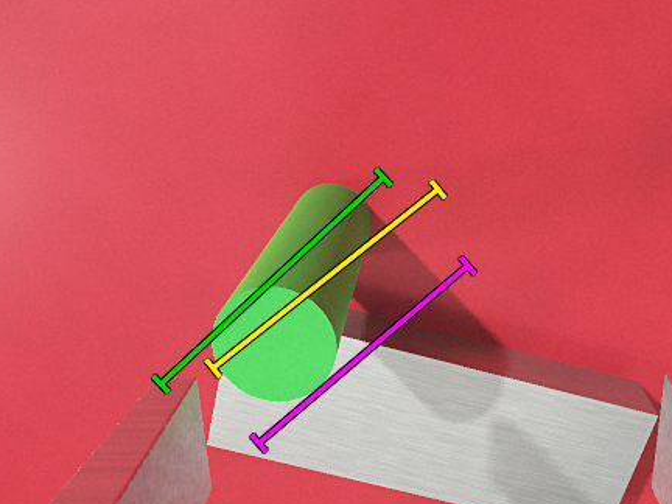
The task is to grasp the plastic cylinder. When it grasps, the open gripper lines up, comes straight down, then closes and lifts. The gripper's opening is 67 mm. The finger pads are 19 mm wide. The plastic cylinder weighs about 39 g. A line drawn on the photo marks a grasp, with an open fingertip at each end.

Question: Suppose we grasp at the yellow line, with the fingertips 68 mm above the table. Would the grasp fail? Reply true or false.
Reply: false
